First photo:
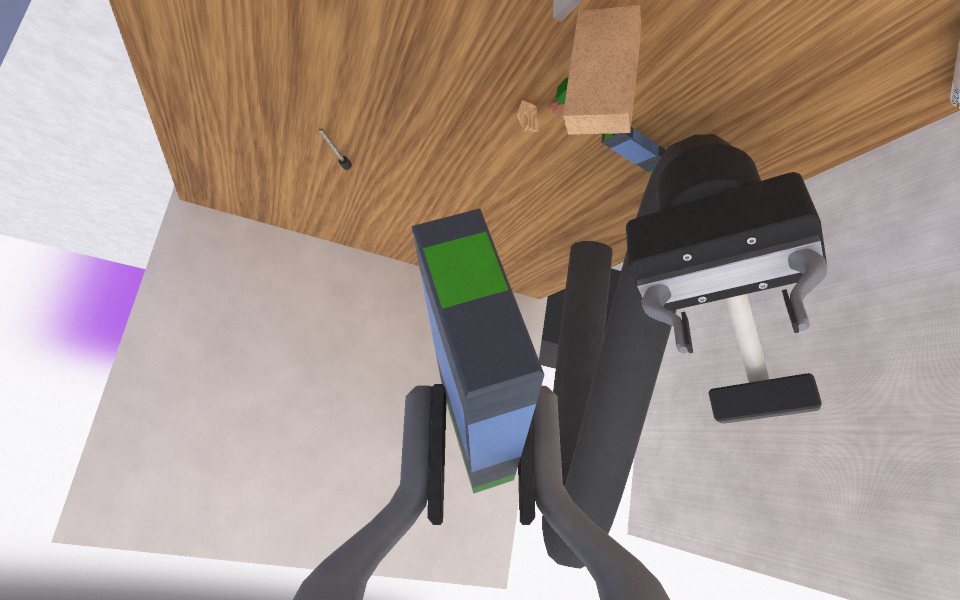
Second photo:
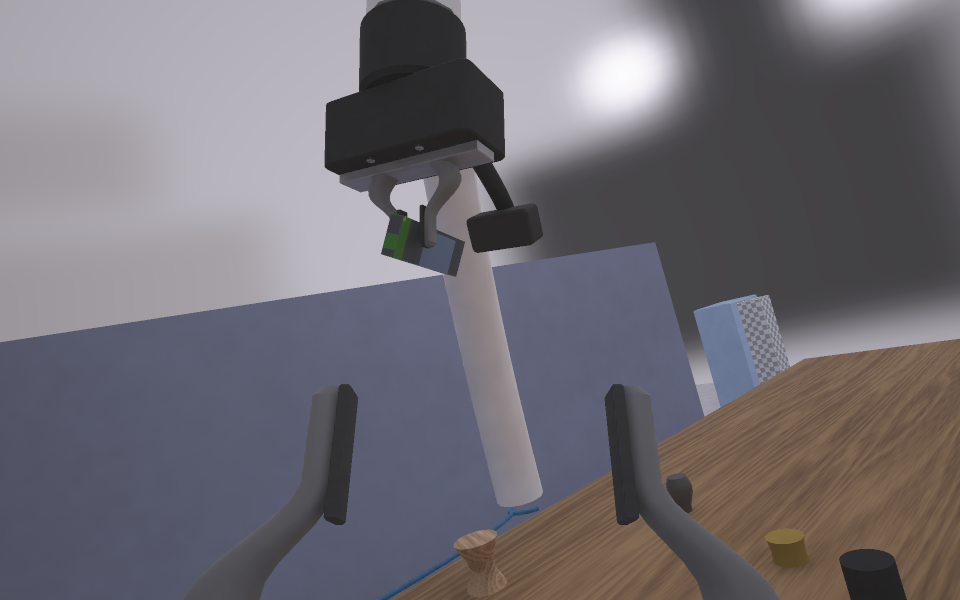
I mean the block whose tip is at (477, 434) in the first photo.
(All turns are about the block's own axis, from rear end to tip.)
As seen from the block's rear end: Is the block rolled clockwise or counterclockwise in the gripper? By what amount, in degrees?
18° counterclockwise

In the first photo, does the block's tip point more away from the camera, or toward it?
away

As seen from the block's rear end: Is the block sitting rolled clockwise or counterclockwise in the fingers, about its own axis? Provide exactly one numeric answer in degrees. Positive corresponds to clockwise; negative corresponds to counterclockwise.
-18

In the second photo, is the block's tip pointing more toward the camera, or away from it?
toward

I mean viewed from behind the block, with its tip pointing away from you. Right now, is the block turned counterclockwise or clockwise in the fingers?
counterclockwise
